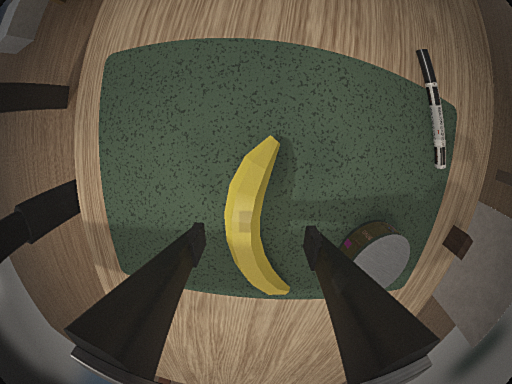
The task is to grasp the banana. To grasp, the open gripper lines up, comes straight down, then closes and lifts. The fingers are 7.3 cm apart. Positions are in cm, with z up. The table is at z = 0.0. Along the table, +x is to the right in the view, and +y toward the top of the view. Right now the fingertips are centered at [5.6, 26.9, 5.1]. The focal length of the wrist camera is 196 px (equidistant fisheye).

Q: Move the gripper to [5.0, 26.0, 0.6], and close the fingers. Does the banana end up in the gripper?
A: Yes

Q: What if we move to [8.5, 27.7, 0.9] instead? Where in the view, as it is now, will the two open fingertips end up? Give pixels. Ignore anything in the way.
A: [247, 203] and [325, 205]

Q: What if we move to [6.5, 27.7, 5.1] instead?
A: [215, 224] and [316, 226]

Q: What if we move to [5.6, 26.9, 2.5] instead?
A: [212, 219] and [297, 221]

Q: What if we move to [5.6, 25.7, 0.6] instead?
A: [217, 221] and [293, 223]

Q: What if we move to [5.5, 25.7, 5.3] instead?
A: [204, 249] and [301, 251]

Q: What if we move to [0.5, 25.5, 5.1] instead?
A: [150, 244] and [235, 252]

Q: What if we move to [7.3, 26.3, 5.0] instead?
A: [228, 241] and [324, 242]
